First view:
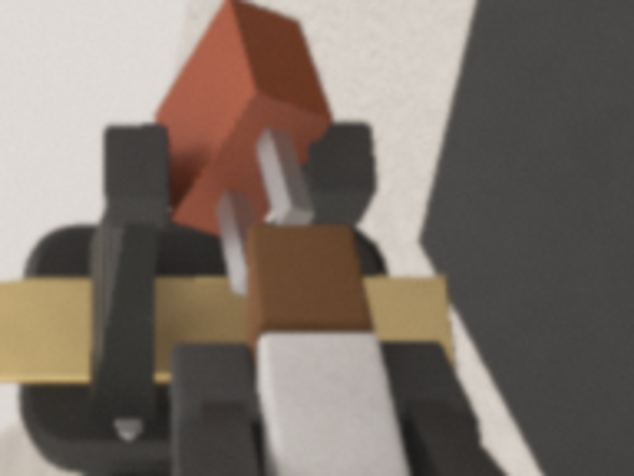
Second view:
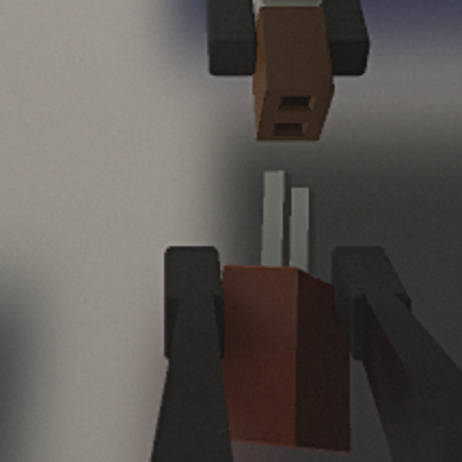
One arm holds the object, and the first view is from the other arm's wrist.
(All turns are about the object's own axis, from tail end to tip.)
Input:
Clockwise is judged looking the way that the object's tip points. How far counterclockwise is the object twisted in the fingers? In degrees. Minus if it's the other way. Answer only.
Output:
28
